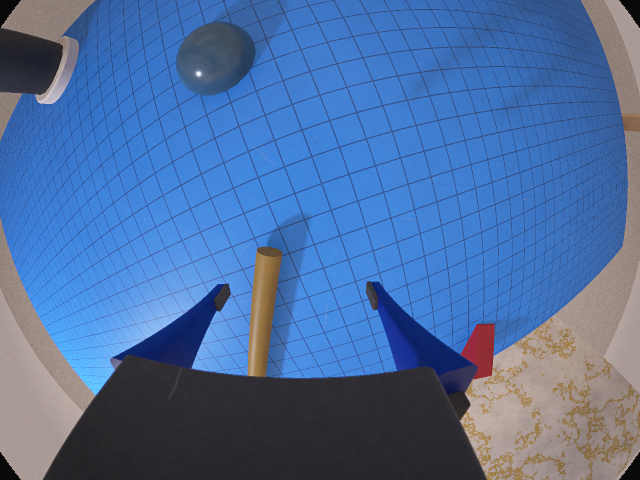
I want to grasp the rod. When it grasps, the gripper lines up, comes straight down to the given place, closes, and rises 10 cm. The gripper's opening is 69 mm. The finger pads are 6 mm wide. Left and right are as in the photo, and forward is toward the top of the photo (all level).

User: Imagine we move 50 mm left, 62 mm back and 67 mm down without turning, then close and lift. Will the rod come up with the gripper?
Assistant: Yes.
